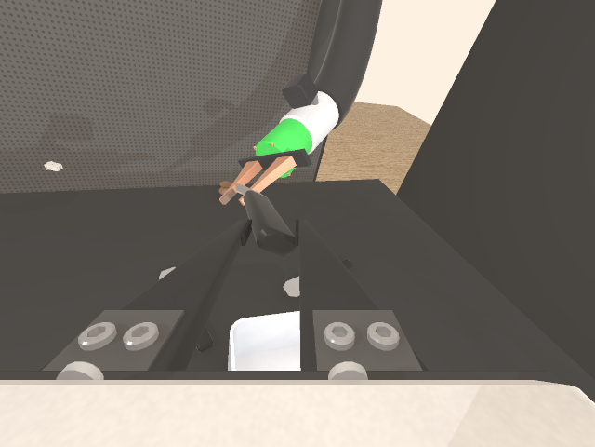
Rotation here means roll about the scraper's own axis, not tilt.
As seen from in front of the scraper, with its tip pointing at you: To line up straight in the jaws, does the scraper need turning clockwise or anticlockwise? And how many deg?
clockwise, 28°
